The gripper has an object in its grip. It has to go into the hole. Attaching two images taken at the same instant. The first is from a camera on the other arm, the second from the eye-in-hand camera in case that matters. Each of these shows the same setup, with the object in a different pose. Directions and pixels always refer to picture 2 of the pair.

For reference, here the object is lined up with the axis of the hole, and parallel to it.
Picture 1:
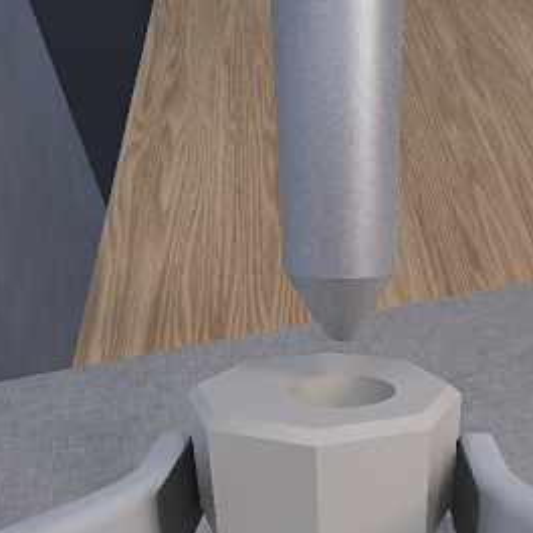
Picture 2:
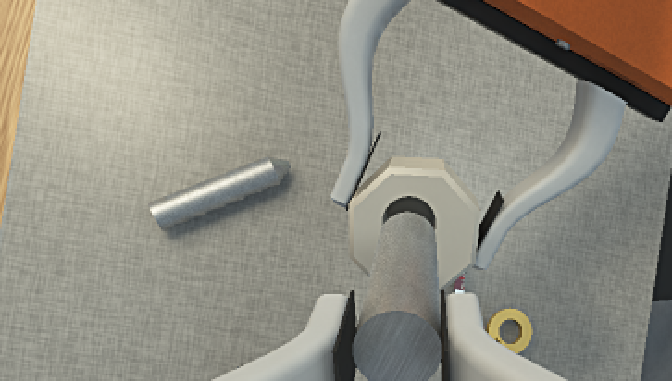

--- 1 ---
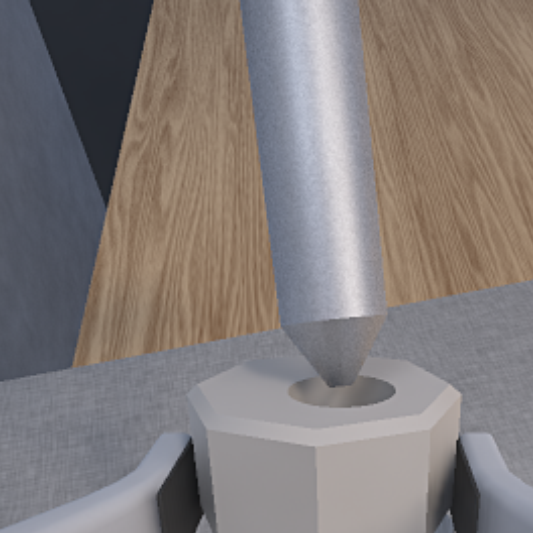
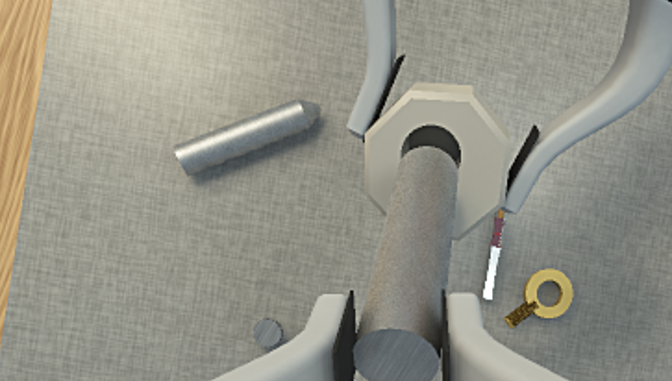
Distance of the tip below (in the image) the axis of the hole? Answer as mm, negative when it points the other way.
0.2
